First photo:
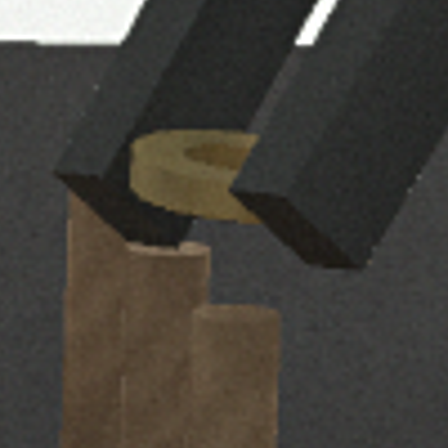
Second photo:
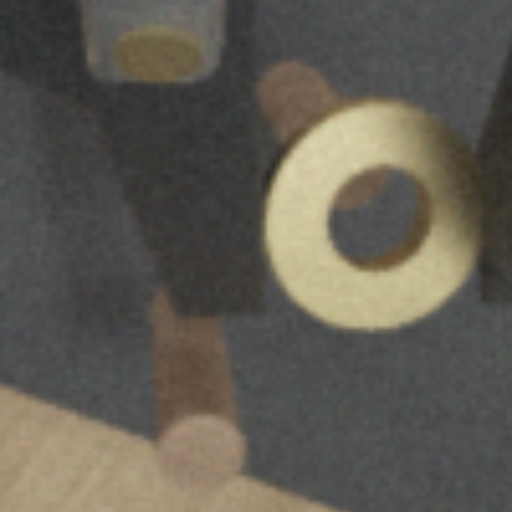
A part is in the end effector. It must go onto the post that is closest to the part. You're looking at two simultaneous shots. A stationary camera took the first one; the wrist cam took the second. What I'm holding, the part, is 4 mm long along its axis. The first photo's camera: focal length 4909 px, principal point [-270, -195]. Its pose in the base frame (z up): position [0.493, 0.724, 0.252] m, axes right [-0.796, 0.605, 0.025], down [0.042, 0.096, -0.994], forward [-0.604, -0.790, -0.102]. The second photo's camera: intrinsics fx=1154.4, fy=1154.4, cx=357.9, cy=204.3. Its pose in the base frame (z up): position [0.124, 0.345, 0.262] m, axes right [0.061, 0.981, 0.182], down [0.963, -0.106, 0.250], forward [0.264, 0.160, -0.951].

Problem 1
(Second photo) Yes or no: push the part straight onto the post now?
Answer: No. Swing the part's back end 6 degrees to the left, pivoting on its leading end. Move the part 1.3 mm toward the top of the picture. Then guide it straight on.
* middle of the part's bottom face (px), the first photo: [228, 195]
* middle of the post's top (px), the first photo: [236, 312]
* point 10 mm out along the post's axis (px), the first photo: [239, 216]
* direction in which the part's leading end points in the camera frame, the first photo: [-0.08, 0.98, 0.19]
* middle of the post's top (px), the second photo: [347, 165]
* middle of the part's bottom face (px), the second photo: [366, 207]
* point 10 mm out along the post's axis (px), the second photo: [365, 188]
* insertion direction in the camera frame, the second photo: [-0.18, -0.25, 0.95]
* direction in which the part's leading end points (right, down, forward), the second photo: [-0.29, -0.25, 0.92]
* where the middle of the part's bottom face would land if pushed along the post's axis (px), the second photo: [343, 177]
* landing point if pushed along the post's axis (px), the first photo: [224, 313]
